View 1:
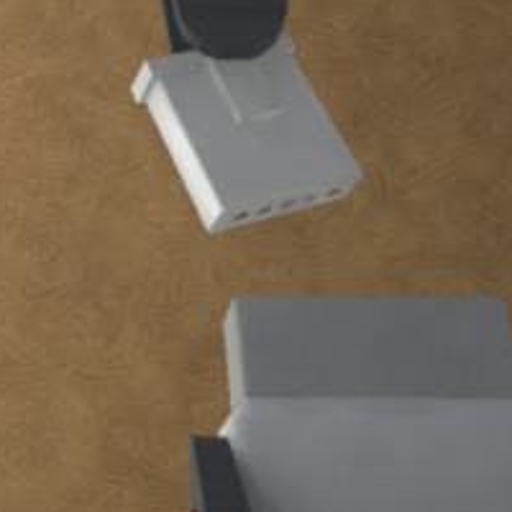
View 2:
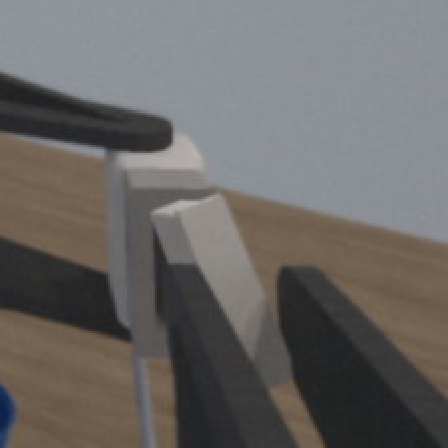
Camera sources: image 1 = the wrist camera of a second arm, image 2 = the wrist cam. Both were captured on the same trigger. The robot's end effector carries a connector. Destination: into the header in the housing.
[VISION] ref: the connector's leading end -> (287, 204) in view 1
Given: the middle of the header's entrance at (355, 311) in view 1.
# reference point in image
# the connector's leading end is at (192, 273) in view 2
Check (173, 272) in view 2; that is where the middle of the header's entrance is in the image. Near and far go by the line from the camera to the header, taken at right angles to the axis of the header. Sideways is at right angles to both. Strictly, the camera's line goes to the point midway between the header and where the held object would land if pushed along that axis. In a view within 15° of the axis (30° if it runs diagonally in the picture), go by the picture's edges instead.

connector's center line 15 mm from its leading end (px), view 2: (225, 286)
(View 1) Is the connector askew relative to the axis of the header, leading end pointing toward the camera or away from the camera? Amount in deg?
toward, 0.4°
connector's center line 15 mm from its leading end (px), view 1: (225, 88)
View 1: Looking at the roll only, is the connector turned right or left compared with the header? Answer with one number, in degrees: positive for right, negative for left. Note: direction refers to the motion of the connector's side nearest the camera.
17.9
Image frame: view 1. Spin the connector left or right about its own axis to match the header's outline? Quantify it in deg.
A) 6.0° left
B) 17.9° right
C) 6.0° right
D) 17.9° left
D
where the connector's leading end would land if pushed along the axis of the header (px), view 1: (301, 312)
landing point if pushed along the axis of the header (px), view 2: (177, 238)
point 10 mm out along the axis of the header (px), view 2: (187, 307)
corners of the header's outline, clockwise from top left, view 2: (151, 210), (191, 210), (196, 336), (155, 335)
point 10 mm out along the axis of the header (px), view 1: (339, 211)
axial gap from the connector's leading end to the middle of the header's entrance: 11 mm
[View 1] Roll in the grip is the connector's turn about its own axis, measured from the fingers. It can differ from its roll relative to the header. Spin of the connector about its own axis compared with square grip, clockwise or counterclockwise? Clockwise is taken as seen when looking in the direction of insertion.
counterclockwise
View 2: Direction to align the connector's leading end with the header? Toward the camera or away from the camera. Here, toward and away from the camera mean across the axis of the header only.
away
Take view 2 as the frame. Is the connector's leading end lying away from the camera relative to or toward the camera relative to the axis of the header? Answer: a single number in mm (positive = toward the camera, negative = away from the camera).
5
